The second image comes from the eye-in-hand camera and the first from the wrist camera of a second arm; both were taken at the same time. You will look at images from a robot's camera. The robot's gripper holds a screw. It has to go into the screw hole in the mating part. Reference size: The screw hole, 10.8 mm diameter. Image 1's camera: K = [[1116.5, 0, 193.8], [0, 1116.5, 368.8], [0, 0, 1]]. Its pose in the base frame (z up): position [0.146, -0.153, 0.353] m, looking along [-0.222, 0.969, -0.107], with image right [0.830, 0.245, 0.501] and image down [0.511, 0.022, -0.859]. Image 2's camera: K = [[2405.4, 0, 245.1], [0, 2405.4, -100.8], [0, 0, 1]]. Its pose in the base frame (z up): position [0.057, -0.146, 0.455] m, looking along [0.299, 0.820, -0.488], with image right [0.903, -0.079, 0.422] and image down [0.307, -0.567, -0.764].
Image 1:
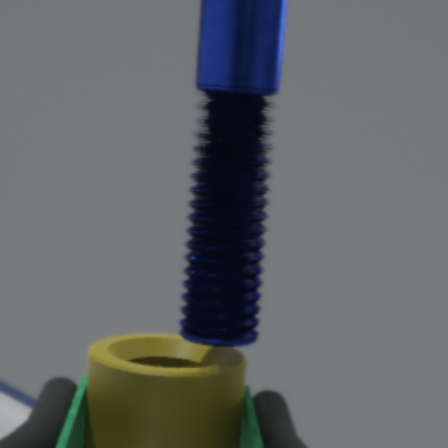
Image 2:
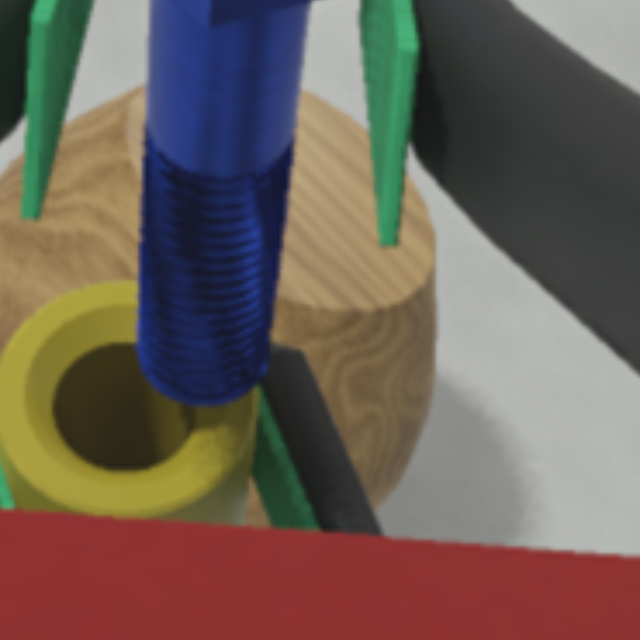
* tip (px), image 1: x=218, y=337
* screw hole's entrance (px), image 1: x=167, y=351
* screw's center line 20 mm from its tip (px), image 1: x=230, y=172
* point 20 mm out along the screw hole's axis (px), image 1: x=178, y=186
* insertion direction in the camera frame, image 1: [-0.07, 0.96, 0.26]
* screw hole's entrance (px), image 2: x=126, y=392
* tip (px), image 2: x=202, y=350
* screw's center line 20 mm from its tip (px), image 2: x=214, y=196
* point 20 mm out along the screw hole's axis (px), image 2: x=130, y=242
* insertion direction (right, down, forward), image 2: [-0.05, 0.65, 0.76]
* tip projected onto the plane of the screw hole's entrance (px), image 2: x=201, y=364
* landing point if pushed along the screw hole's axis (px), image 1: x=216, y=354
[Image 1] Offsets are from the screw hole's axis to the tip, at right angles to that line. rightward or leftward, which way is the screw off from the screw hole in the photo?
rightward
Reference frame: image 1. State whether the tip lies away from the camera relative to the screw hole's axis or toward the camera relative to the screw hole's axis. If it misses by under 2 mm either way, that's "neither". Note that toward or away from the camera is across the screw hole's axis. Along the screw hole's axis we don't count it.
neither
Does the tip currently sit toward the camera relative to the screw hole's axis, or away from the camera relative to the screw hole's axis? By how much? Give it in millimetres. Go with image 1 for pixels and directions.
away, 1 mm
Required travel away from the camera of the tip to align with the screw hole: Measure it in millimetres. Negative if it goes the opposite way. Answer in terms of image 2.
-3
